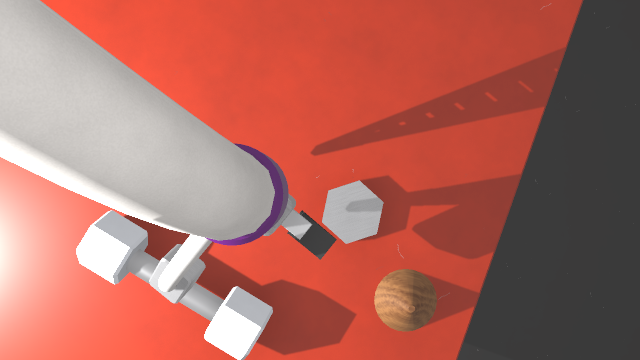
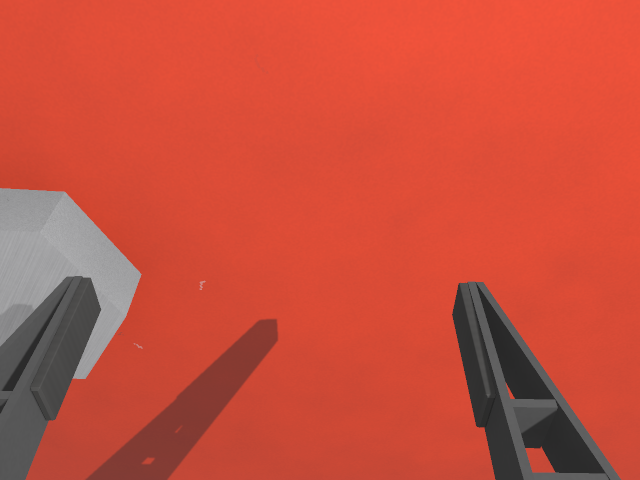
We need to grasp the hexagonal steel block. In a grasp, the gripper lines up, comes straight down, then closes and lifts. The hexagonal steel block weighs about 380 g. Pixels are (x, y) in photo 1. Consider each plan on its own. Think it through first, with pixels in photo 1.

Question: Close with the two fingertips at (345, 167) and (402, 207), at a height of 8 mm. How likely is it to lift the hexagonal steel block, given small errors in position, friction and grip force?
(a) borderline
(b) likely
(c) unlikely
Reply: Way in: clear.
The fingers overlap it by 10 mm from their tips.
They only catch its edge, so the first finger pushes it aside.
Answer: c

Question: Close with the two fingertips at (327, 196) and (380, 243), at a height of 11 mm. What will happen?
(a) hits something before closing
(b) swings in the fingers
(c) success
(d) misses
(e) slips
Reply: Way in: a finger hits the hexagonal steel block at (330, 193).
Answer: a

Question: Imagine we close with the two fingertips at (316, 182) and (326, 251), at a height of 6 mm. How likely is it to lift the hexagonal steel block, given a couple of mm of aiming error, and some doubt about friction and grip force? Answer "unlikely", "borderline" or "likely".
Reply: Way in: clear.
The fingers overlap it by 12 mm from their tips.
They only catch its edge, so the first finger pushes it aside.
Answer: unlikely

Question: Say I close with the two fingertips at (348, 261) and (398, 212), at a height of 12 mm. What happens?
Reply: Way in: clear.
The fingers overlap it by 5 mm from their tips.
They only catch its edge, so the first finger pushes it aside.
Answer: A finger catches its edge, and pushes it aside.
